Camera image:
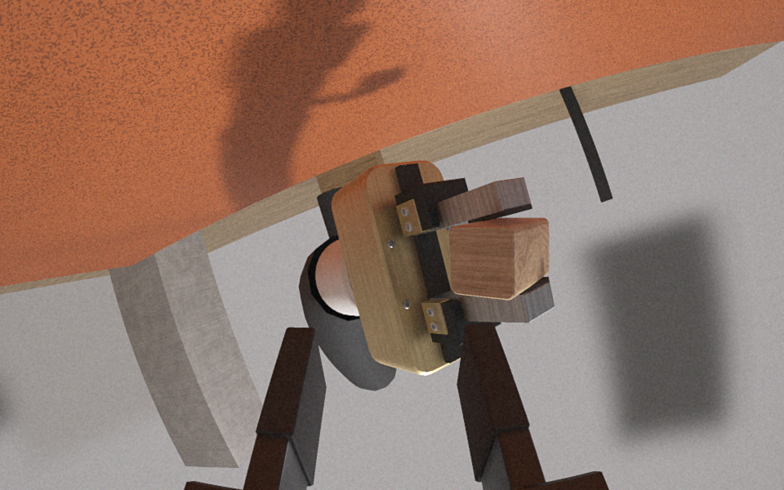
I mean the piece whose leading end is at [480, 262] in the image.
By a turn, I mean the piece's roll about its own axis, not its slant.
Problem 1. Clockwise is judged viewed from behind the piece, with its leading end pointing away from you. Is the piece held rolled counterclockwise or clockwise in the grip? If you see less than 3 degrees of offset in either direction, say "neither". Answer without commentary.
counterclockwise
